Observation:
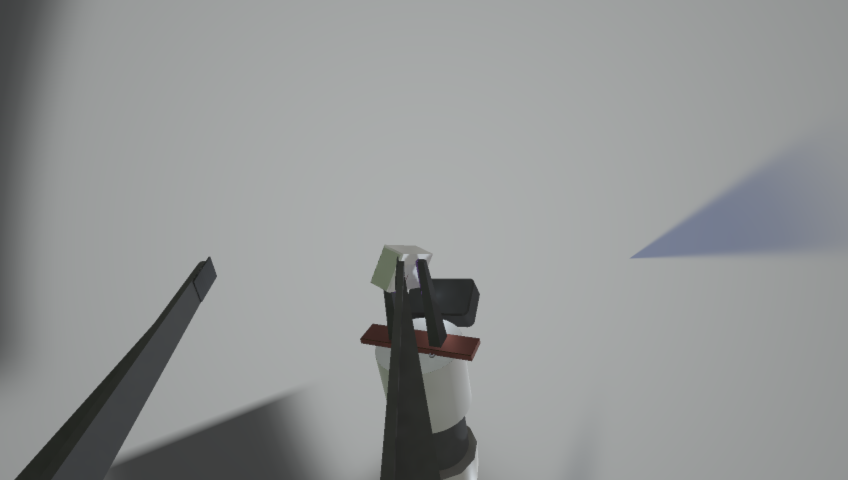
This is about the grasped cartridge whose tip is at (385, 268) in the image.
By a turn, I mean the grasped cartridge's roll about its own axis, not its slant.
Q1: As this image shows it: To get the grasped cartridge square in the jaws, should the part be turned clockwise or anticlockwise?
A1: Anticlockwise
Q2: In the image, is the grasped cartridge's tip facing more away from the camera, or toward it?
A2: Toward
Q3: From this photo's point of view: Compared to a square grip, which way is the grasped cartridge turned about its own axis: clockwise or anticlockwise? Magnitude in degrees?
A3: 20.6 deg clockwise
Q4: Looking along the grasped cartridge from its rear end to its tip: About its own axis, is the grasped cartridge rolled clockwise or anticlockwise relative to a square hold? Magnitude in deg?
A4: 20.6 deg anticlockwise
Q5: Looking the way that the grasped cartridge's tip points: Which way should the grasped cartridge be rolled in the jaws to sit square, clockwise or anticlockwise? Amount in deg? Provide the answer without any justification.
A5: 20.6 deg clockwise
